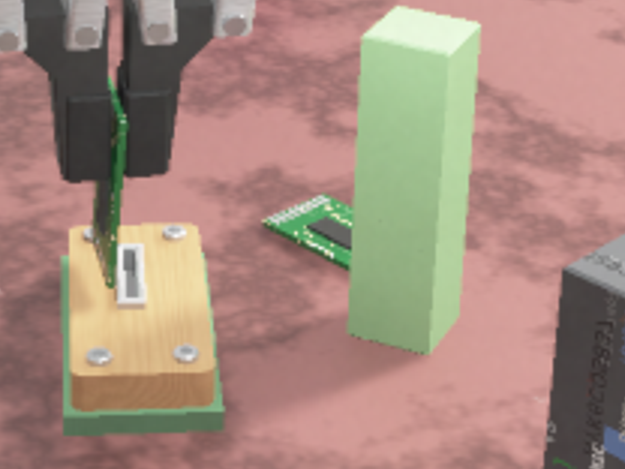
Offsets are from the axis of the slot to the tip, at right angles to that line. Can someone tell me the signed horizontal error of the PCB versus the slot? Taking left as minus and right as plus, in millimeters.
-5.6 mm
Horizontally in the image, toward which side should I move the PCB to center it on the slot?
The right.
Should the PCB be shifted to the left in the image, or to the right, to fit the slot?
It should be shifted to the right.
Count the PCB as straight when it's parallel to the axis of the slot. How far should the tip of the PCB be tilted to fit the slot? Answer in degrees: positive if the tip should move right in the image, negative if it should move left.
+4°
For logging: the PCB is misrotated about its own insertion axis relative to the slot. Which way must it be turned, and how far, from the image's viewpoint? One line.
clockwise 8 degrees
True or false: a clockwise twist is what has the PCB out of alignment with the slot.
False
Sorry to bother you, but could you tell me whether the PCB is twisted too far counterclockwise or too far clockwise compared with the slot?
Counterclockwise
